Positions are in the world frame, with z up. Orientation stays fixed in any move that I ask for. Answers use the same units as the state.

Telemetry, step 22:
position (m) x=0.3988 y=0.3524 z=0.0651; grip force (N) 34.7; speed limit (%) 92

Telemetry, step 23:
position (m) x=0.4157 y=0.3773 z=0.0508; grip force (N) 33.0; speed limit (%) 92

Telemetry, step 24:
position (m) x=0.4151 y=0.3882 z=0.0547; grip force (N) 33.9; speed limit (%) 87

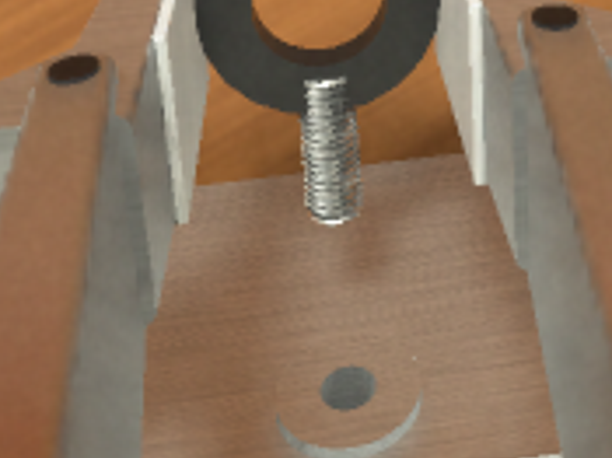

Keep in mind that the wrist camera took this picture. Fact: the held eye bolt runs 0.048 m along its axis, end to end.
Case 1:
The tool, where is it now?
x=0.4151 y=0.3882 z=0.0547
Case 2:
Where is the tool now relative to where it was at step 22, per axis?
x=0.0163 y=0.0358 z=-0.0104
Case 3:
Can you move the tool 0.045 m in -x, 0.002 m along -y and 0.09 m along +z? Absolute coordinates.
x=0.3701 y=0.3862 z=0.1447
